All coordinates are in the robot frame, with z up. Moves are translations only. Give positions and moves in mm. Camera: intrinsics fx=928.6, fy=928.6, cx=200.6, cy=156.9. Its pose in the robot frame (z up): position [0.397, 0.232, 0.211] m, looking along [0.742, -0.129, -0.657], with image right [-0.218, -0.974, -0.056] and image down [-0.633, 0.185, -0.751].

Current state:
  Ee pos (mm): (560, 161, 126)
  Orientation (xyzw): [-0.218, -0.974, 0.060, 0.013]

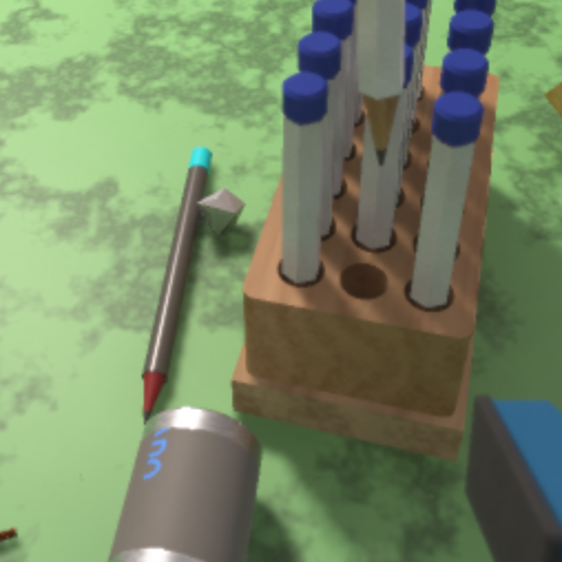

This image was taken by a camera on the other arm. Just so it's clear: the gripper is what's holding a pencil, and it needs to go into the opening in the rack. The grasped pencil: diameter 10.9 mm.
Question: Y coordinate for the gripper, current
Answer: 161 mm

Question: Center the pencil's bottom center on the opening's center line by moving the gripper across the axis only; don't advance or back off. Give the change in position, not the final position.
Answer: (1, 1, 0)
